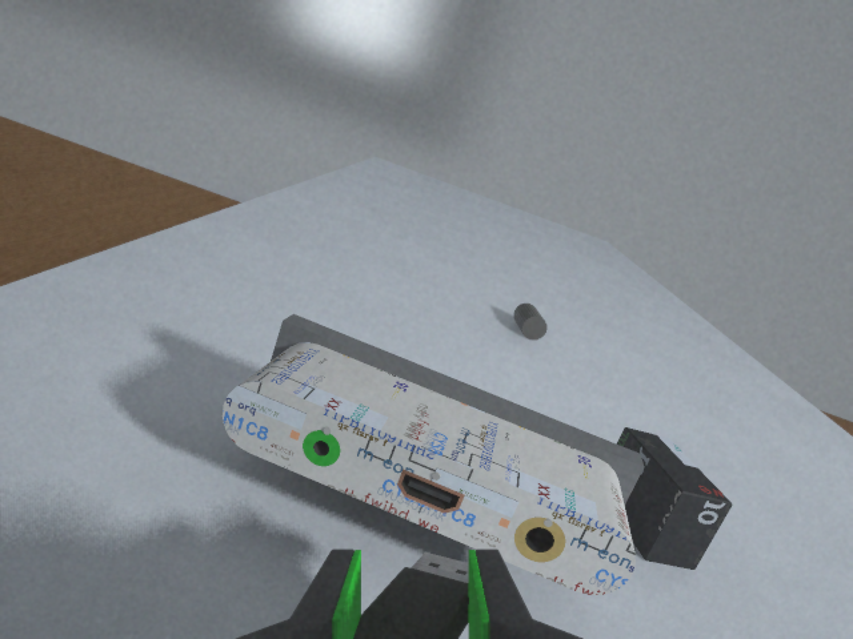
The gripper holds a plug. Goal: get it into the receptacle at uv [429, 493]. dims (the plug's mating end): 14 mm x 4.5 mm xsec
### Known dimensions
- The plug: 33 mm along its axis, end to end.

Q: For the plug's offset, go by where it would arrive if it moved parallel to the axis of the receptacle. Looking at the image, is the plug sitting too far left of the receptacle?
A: No
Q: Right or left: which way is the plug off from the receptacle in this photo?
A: It's off to the right.
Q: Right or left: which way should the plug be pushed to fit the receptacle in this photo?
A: It should be pushed to the left.
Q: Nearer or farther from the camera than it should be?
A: farther
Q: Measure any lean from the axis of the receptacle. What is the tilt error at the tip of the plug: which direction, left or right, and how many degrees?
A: Right, 15°
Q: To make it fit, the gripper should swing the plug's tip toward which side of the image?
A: Left
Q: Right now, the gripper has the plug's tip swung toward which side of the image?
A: Right
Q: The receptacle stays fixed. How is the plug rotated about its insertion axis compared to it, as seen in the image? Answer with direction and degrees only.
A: counterclockwise 20 degrees
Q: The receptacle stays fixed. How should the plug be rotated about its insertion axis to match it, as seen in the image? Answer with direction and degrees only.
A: clockwise 20 degrees
